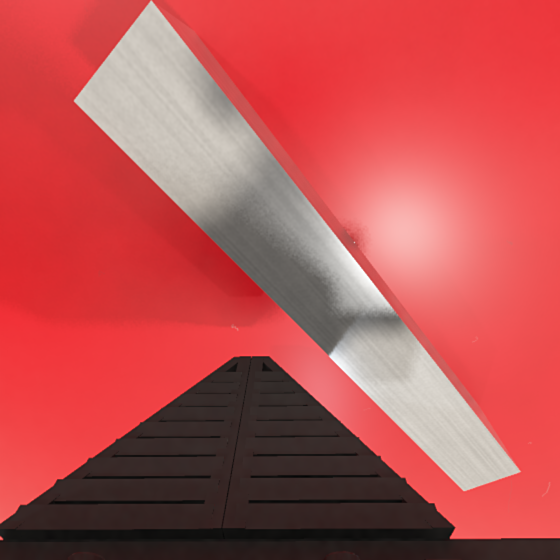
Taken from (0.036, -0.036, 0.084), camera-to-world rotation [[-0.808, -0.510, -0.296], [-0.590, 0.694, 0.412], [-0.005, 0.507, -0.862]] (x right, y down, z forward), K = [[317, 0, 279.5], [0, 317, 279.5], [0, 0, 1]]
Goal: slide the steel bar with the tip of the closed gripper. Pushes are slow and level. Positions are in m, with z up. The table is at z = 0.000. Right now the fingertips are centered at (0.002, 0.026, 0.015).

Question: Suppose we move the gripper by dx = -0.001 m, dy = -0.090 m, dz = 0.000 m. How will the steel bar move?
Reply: It slides, and turns clockwise by about 45° (seen from above).
